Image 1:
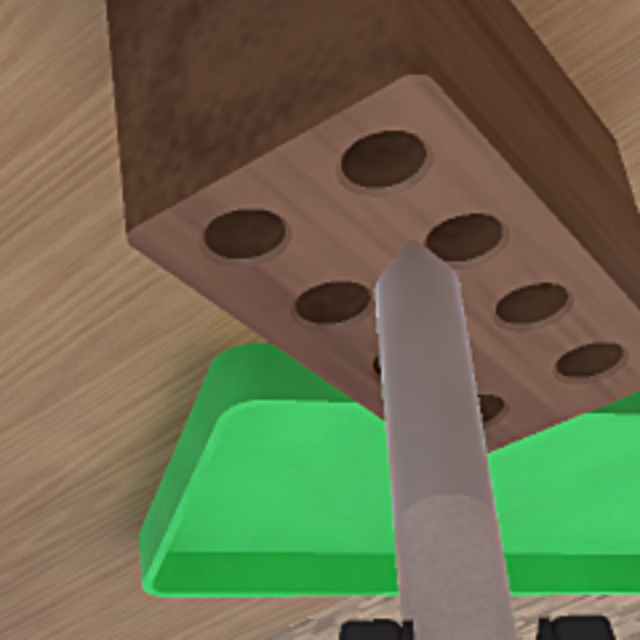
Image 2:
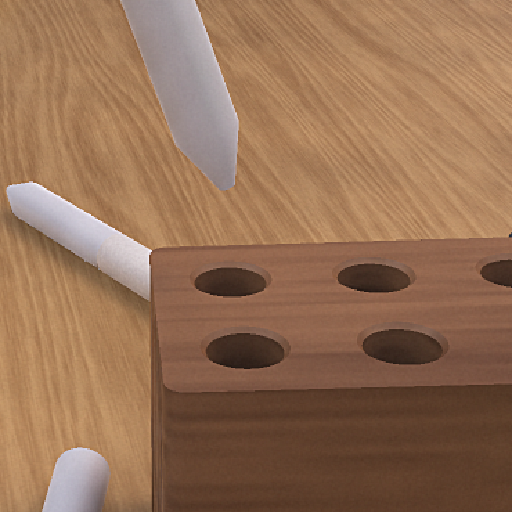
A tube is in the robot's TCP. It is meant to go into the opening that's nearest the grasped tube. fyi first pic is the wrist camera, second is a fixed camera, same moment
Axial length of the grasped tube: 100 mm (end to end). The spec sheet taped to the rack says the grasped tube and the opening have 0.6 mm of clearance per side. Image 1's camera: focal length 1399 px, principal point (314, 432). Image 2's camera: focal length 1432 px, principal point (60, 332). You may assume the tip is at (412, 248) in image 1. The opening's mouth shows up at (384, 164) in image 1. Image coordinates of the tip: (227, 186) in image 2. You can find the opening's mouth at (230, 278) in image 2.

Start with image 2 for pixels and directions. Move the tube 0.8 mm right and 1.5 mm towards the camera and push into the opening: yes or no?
No. Tilt the tube's back end 20° right and 3° towards the camera, pivoting on its tip. Then make that move, and guide it straight in.
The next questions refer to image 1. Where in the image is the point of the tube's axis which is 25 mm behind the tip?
(427, 372)
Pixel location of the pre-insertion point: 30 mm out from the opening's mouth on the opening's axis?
(424, 355)
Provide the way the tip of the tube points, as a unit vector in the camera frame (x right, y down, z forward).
[-0.01, -0.65, 0.76]
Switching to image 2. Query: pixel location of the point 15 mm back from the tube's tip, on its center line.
(194, 98)
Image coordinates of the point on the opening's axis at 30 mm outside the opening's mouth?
(234, 98)
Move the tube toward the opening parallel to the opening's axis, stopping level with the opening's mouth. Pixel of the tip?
(225, 274)
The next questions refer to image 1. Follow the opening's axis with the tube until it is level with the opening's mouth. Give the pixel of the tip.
(392, 156)
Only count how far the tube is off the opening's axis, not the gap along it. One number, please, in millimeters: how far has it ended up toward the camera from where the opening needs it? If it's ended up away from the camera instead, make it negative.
+1.2 mm
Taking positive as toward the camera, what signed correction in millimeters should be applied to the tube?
-1.2 mm
